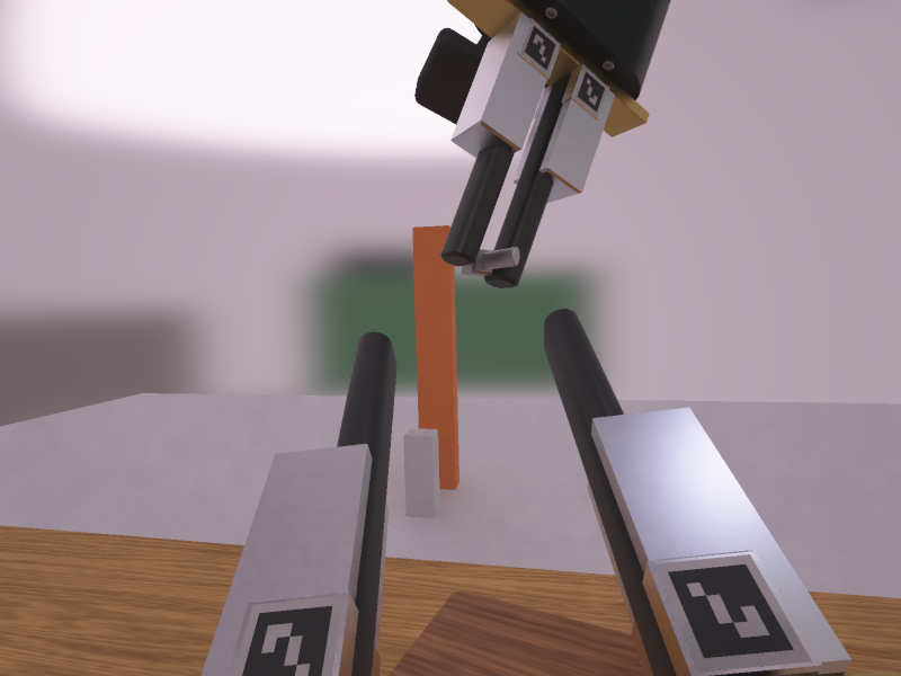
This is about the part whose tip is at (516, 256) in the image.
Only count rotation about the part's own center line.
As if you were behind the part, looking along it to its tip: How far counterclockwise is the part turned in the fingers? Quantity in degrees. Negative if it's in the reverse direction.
-19.1

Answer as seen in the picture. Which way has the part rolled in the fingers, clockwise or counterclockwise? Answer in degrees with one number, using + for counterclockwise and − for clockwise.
+19.1

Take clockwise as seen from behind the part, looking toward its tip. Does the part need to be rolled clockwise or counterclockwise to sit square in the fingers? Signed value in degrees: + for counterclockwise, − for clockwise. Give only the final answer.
+19.1

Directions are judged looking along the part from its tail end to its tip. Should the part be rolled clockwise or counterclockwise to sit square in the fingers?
counterclockwise
